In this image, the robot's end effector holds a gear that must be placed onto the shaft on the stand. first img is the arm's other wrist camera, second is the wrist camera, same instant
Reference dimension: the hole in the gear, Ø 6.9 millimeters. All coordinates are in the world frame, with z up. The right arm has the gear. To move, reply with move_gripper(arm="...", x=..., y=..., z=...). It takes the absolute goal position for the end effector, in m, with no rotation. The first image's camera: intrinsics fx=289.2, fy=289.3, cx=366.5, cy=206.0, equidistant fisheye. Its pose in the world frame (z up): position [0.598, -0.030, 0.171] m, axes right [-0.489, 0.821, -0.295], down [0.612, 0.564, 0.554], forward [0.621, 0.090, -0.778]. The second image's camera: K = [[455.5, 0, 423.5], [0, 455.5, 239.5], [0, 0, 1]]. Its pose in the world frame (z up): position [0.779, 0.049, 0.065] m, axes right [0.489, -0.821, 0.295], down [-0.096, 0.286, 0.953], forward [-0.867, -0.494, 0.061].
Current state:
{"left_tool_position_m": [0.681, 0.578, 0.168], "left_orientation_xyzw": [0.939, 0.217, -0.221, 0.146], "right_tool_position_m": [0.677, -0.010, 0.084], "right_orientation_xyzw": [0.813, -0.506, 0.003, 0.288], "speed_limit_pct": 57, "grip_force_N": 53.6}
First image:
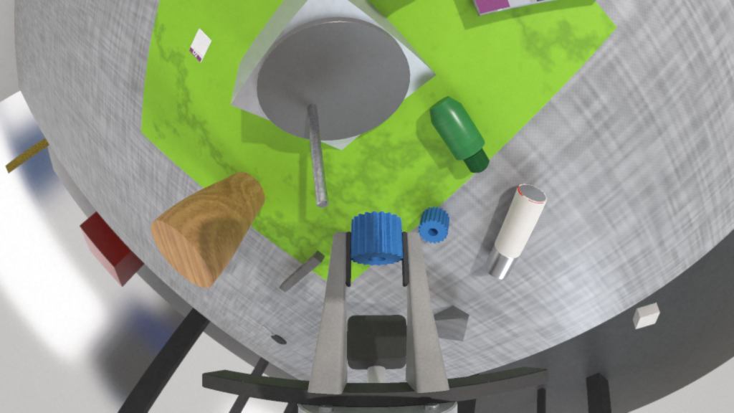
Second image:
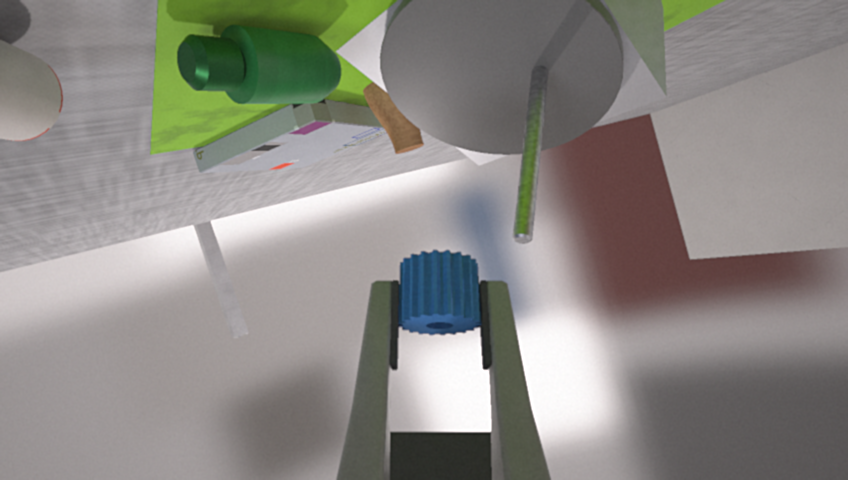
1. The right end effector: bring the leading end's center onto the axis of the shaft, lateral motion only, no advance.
move_gripper(arm="right", x=0.688, y=-0.025, z=0.094)
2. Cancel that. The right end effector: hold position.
move_gripper(arm="right", x=0.677, y=-0.010, z=0.084)
